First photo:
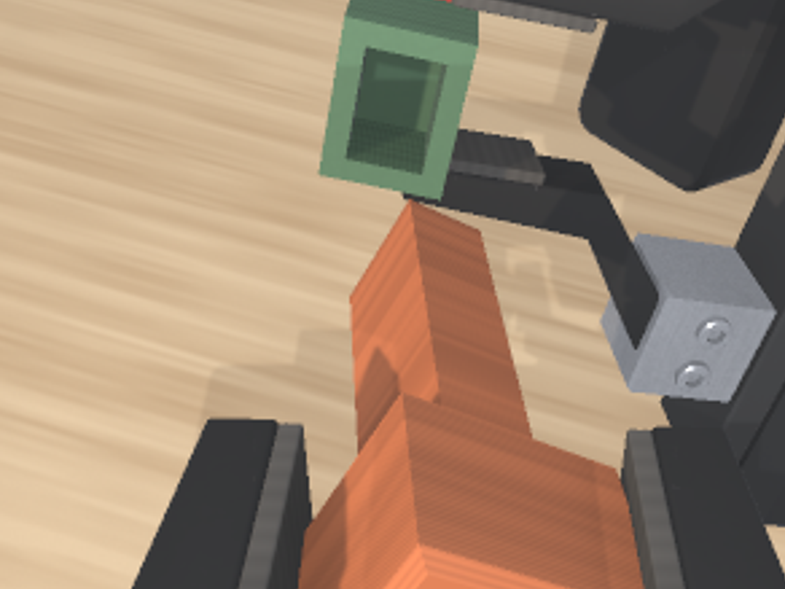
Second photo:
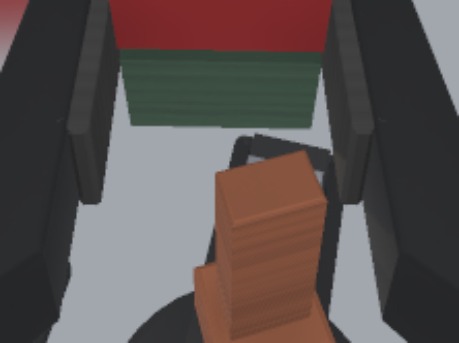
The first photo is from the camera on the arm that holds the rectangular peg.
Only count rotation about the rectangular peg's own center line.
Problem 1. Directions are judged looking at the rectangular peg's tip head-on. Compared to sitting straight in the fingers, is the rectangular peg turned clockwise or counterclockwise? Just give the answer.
counterclockwise

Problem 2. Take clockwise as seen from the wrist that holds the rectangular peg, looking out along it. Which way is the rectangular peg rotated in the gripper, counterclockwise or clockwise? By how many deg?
clockwise, 30 deg

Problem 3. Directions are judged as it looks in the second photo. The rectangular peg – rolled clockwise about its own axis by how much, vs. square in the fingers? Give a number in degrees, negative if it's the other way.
-30

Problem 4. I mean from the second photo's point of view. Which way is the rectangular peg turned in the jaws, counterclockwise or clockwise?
counterclockwise
